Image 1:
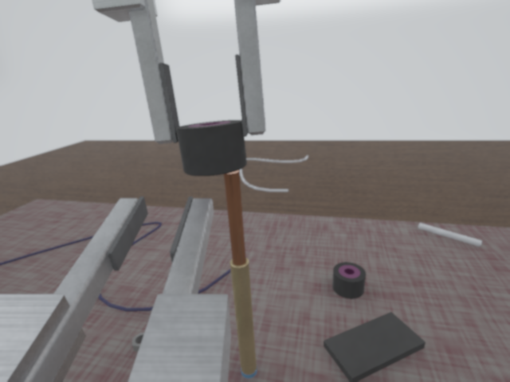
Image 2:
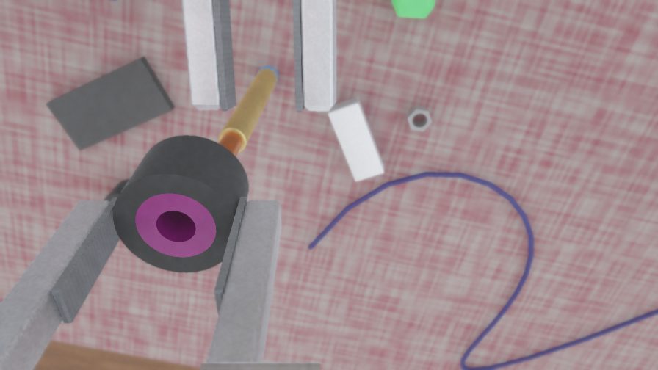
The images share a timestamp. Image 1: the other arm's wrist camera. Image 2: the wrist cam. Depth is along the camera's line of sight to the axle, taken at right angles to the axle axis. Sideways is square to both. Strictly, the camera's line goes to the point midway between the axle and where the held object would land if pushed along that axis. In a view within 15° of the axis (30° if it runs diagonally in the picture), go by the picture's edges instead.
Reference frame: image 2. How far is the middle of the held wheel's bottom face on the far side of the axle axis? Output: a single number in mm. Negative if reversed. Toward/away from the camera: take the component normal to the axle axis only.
-15.8

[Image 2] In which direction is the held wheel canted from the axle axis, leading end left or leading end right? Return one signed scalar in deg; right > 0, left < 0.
-4

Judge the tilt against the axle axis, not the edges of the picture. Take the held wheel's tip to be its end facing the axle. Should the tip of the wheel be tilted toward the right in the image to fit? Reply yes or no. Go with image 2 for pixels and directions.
yes

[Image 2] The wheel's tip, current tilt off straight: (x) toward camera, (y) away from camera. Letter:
x
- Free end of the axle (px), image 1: x=231, y=171
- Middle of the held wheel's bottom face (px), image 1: x=215, y=168
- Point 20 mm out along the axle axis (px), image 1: x=228, y=134
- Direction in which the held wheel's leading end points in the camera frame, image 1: [0.10, 0.95, 0.31]
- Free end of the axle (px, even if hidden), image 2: x=191, y=215
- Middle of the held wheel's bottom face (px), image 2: x=195, y=182
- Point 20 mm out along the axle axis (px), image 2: x=170, y=253
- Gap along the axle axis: 7.0 mm
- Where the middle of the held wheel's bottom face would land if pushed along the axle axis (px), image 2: x=202, y=171
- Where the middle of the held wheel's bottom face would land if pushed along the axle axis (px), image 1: x=217, y=181

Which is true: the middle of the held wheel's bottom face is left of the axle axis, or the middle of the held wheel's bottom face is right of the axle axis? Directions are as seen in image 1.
Left

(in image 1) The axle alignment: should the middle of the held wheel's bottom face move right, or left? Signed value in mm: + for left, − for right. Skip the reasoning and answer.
-7.6
